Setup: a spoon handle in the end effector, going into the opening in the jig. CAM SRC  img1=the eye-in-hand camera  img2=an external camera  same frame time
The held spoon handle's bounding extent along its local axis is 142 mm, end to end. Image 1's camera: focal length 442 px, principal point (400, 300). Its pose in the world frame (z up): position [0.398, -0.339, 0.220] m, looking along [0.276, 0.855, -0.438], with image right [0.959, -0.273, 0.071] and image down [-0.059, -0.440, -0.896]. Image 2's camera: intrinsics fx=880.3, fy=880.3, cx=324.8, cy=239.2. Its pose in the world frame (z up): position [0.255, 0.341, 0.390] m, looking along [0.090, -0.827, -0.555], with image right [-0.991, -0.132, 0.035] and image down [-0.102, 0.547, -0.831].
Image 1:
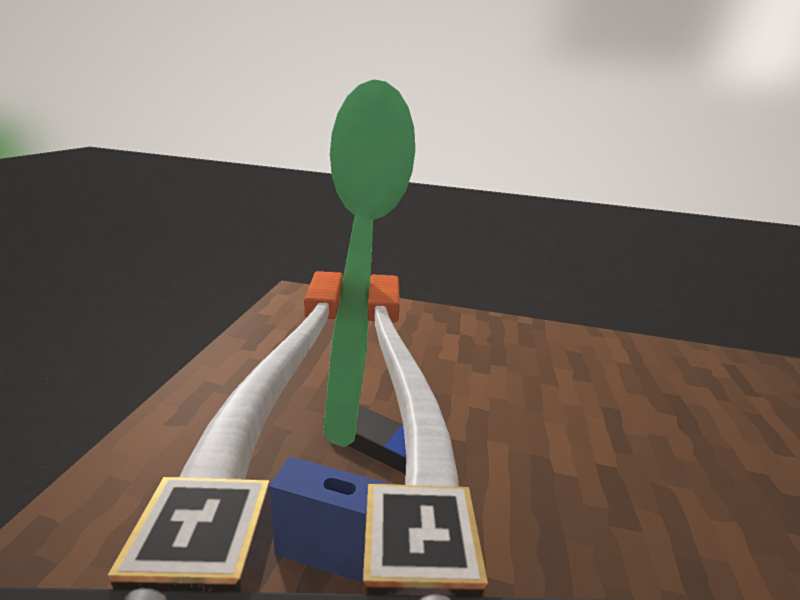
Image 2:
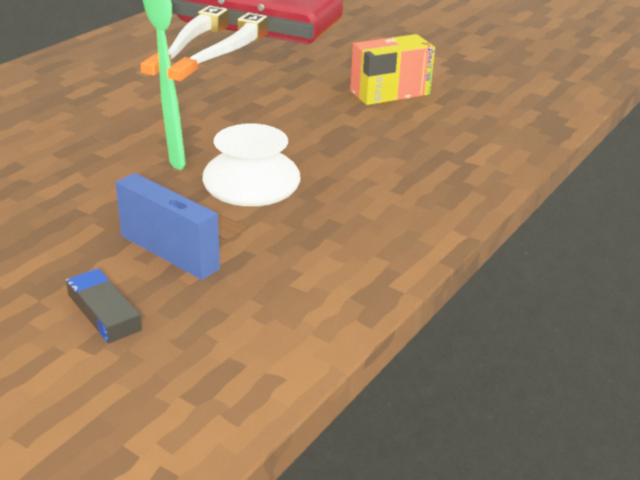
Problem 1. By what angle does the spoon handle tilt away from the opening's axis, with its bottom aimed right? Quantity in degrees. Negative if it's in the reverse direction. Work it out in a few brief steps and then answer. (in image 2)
Bottom at (178, 167)
50 mm back along its center line: (169, 102)
If it were straight, that would be at (173, 103)
The difference has a component of 4.1 px left
At about 1.48 px/mm, that's 4.1 / 1.48 = 2.8 mm
Its top leans asin(2.8 / 50) = 3° that way, so its bottom points right
Answer: 3
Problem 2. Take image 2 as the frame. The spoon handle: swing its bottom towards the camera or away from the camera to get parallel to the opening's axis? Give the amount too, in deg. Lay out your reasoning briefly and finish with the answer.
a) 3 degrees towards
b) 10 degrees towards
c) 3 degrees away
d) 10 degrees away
If it were straight, the spoon handle would be seen about 61° from end-on
It's seen about 64° from end-on
Its top leans 64 - 61 = 3° away from the camera, so its bottom points towards the camera
Answer: c
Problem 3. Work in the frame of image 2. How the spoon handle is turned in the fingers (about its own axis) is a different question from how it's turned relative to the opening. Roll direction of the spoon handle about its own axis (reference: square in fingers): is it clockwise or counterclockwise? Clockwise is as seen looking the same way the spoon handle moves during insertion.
clockwise
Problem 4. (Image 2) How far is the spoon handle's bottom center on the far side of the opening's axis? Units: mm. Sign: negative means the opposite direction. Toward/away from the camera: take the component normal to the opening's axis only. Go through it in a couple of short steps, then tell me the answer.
Image 2: bottom at (178, 167), opening at (177, 204)
Image 1: bottom at (338, 442), opening at (339, 486)
Let g be the gap along the axis, d the offset away from image 2's camera, and s the offset to the right in image 2
s ≈ 2.0 mm
In image 2 it looks 26.2 mm out along the axis: 0.85 g + 0.52 d = 26.2
In image 1 it looks 17.6 mm out along the axis: 0.66 g - 0.67 d - 0.34 s = 17.6
Solving: g = 29.6 mm, d = 1.9 mm
Answer: 1.9
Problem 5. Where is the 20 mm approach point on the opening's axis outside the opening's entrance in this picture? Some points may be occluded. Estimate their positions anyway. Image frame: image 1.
(340, 454)
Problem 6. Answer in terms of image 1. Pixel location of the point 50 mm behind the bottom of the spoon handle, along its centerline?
(349, 345)
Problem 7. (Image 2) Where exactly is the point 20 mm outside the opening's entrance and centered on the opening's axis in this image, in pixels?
(176, 180)
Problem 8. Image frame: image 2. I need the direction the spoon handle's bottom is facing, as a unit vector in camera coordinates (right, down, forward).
[0.03, 0.86, 0.52]
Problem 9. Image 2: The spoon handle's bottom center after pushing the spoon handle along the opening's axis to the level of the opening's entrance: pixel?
(180, 202)
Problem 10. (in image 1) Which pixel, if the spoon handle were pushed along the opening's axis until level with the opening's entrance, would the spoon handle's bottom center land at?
(337, 490)
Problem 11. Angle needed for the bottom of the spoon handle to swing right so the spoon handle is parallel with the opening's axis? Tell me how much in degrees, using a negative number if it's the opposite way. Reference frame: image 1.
4
